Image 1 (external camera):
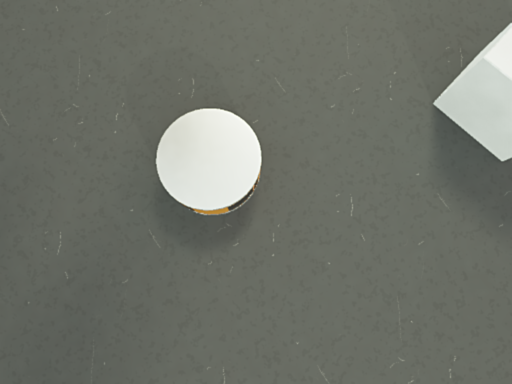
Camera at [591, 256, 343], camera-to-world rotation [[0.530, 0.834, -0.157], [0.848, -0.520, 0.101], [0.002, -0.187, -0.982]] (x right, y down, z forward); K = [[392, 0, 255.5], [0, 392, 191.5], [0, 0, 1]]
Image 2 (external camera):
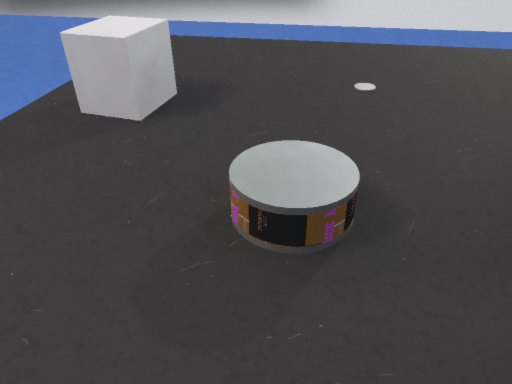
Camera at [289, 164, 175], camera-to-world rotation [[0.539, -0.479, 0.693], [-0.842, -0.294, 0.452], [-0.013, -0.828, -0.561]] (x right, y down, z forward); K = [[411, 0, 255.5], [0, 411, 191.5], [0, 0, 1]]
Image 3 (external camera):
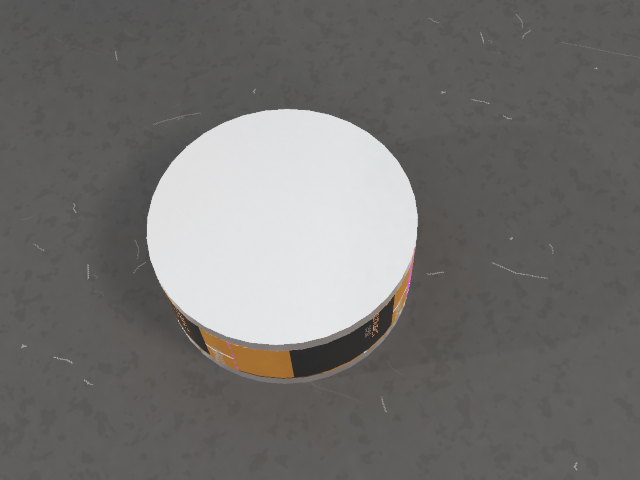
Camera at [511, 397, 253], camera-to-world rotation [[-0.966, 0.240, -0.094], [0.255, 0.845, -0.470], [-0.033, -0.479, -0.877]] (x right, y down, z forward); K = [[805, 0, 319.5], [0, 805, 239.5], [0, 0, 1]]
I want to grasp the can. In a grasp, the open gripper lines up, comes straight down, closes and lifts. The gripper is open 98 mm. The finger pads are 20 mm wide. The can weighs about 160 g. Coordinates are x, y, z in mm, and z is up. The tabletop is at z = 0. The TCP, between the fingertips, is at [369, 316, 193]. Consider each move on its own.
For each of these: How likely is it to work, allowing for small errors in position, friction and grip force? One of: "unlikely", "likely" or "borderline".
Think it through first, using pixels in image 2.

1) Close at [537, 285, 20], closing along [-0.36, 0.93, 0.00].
Open fingertips: [237, 152] and [366, 164]
Their height above the table: 20 mm
Way in: clear.
The fingers overlap it by 15 mm from their tips.
They meet a corner or a slope.
That's too steep for friction to hold.
Answer: unlikely

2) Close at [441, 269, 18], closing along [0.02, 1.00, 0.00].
Open fingertips: [184, 209] and [322, 269]
Their height above the table: 18 mm
Way in: clear.
Between the pads: nothing. They close 4 mm to the side of it.
Answer: unlikely
